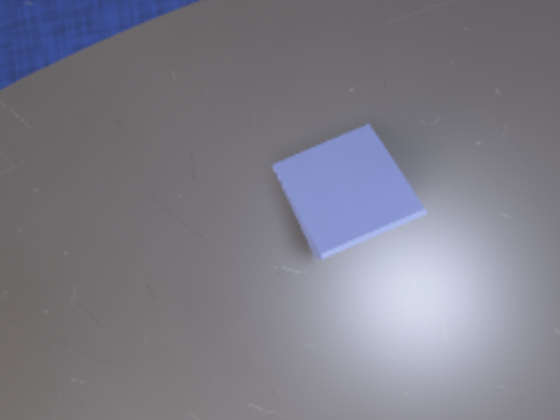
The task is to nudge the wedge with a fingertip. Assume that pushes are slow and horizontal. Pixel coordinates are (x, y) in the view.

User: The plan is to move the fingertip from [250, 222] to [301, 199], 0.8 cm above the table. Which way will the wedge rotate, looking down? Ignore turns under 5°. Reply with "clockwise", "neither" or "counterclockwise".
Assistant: clockwise
